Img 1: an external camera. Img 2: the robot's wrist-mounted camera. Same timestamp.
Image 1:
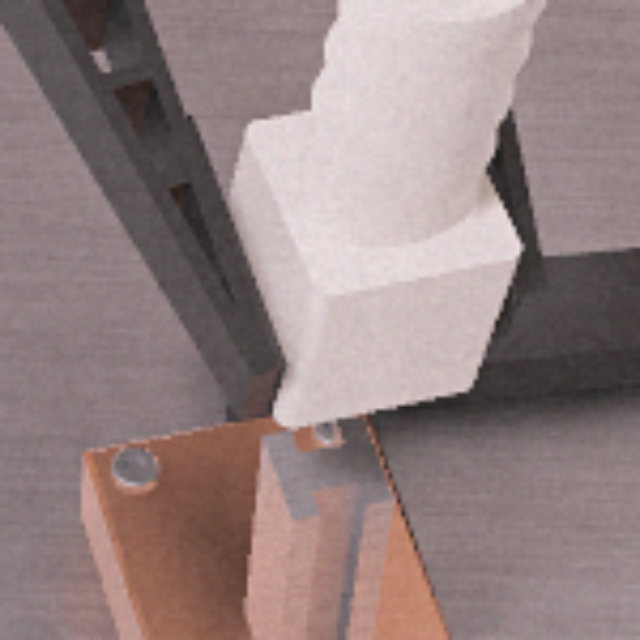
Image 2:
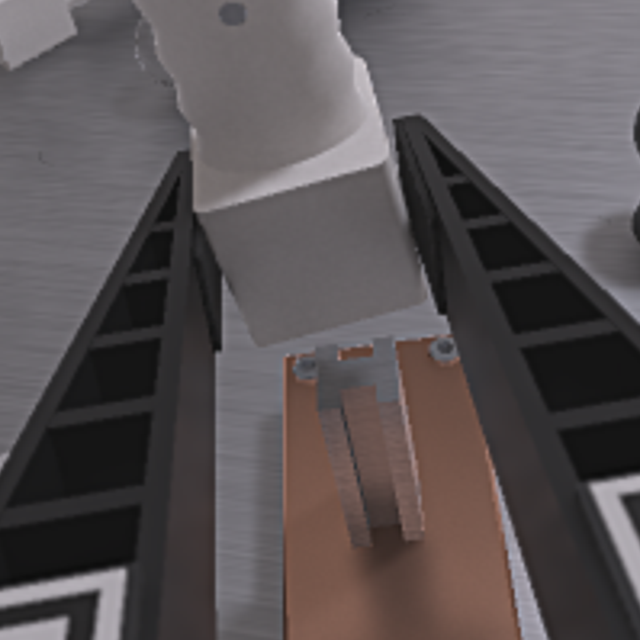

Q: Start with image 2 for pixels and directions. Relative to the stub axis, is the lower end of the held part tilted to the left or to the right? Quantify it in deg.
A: 6 degrees right

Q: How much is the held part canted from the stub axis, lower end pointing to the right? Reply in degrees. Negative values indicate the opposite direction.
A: 6

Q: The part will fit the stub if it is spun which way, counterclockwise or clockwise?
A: clockwise

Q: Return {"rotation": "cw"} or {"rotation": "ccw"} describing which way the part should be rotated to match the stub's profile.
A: {"rotation": "cw"}

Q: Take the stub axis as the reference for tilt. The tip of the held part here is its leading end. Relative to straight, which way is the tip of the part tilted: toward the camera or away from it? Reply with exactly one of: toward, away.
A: toward

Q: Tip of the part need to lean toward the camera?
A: No

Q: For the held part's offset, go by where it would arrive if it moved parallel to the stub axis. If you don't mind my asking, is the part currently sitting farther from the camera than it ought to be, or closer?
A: closer
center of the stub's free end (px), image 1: [328, 467]
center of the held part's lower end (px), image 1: [341, 326]
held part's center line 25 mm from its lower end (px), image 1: [384, 185]
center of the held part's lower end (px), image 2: [332, 265]
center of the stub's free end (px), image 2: [356, 372]
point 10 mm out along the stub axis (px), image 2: [347, 329]
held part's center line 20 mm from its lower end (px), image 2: [293, 155]
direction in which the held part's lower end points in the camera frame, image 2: [0.22, 0.77, 0.60]
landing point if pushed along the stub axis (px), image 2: [356, 380]
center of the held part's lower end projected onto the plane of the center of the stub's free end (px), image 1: [324, 457]
